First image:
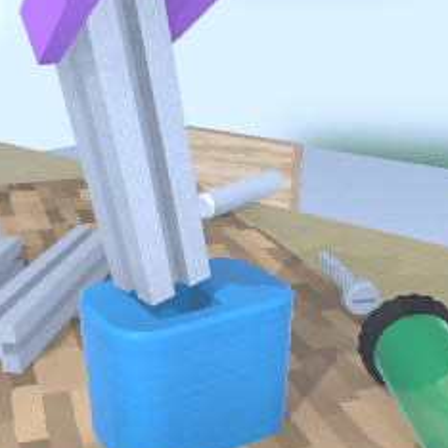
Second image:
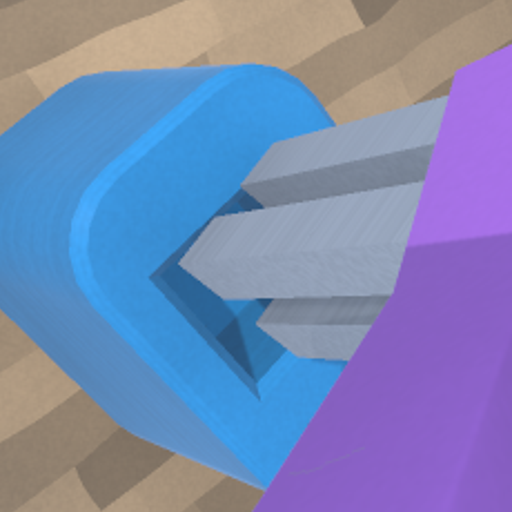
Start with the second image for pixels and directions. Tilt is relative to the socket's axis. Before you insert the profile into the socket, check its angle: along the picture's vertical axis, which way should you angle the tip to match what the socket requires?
Up
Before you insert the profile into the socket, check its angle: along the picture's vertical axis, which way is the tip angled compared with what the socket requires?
Down
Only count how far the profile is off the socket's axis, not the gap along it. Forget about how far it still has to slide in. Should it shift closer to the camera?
No
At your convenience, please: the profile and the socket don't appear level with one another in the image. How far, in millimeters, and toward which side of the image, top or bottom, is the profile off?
Toward the top, 3.8 mm
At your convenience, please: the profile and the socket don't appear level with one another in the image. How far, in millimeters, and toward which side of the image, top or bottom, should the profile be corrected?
Toward the bottom, 3.8 mm
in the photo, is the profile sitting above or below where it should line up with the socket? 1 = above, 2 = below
1
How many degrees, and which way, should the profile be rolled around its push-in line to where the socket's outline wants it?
7.7° clockwise.
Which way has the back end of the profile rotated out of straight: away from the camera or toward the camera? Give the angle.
Toward the camera, 8.2°
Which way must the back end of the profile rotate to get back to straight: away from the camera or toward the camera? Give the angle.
Away from the camera, 8.2°
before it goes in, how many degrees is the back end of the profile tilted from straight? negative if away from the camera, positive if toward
+8.2°
